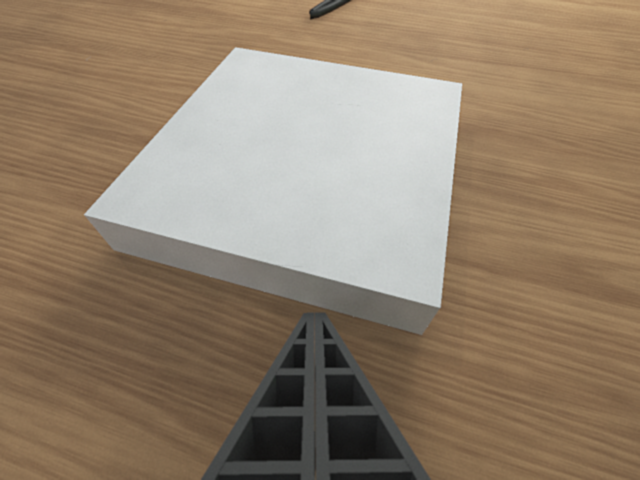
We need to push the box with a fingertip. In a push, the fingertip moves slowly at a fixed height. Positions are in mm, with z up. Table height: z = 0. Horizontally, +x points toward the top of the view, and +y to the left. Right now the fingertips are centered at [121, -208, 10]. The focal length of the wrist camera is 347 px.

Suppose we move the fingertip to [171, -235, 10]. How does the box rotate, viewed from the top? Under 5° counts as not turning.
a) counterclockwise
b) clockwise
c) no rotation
a
